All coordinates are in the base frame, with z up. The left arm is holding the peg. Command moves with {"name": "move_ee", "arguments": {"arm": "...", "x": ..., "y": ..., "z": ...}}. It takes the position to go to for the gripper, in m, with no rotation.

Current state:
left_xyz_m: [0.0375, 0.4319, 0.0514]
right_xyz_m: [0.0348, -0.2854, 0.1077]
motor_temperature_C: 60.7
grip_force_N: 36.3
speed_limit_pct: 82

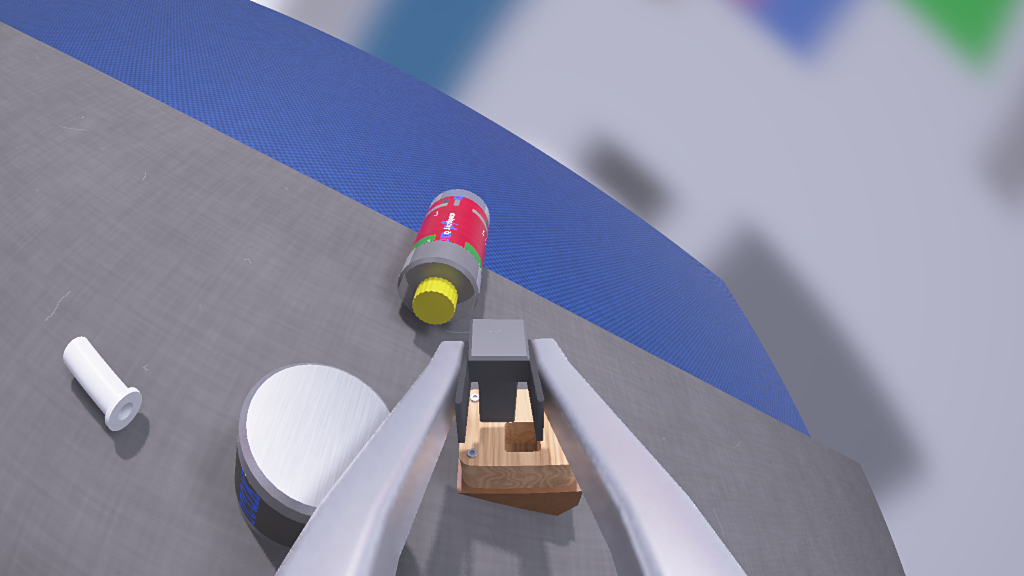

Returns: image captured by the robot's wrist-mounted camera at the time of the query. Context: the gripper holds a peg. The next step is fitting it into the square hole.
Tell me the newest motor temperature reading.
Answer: 60.7 C
